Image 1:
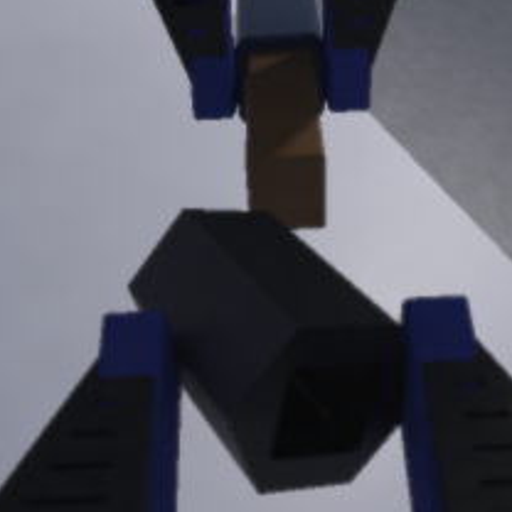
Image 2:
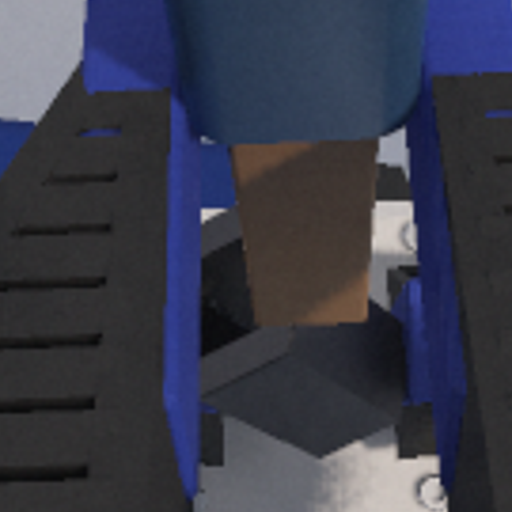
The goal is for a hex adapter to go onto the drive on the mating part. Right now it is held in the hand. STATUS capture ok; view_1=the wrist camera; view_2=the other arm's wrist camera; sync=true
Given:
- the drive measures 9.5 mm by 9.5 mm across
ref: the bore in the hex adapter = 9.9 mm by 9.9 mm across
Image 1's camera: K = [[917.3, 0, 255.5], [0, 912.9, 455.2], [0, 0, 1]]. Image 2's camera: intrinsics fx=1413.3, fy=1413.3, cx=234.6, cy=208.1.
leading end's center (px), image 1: (212, 284)
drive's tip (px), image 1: (286, 194)
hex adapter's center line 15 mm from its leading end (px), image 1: (270, 349)
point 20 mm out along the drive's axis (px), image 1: (291, 278)
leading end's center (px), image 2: (218, 297)
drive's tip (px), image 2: (308, 271)
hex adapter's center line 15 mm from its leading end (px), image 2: (288, 341)
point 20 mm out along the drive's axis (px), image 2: (312, 343)
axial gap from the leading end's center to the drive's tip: 14.8 mm
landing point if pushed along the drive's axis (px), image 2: (206, 240)
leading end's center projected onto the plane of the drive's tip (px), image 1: (216, 222)

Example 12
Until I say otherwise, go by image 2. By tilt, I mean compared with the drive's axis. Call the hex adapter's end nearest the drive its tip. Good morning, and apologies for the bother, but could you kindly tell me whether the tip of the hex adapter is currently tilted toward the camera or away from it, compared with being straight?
Away

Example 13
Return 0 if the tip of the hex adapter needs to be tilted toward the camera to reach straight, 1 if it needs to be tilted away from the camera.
0

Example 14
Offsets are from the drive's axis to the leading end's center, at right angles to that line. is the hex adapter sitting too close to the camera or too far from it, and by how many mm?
too far from the camera, 4.1 mm

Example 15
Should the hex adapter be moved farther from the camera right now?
No

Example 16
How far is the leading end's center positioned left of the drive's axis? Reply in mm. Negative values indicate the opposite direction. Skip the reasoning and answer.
+8.4

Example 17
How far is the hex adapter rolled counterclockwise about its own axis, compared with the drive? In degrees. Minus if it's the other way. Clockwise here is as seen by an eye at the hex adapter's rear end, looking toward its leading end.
-16

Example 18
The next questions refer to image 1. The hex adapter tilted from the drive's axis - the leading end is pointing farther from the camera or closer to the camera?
farther

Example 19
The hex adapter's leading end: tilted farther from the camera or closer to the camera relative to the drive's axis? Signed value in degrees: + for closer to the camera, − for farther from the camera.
-3
